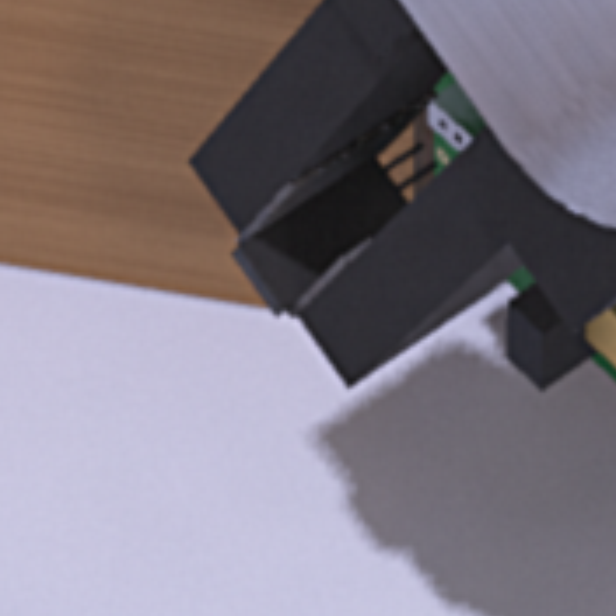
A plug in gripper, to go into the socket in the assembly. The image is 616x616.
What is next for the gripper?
Twist the plug 27 degrees anticlockwise, as seen from its tail end. Shift the plug 1.2 mm toward the top of the picture and 0.9 mm nearer to the camera. Then push it straight in.
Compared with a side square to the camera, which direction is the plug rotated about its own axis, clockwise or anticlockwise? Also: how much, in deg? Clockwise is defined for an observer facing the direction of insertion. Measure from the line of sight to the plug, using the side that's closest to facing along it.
Can't tell exactly from this view: somewhere between 4 degrees clockwise and 26 degrees anticlockwise. A closer look or another angle would help.
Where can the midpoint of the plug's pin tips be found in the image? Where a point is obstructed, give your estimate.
[435, 164]
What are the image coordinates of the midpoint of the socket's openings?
[456, 136]
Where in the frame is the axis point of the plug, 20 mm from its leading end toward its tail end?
[292, 258]
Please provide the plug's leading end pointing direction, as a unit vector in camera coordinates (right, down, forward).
[0.77, -0.52, 0.37]
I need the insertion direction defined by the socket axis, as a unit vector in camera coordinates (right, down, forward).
[0.76, -0.53, 0.37]
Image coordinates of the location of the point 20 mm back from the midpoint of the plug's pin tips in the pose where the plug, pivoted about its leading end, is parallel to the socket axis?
[293, 259]
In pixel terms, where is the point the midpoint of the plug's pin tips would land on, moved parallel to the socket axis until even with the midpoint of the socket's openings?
[460, 147]
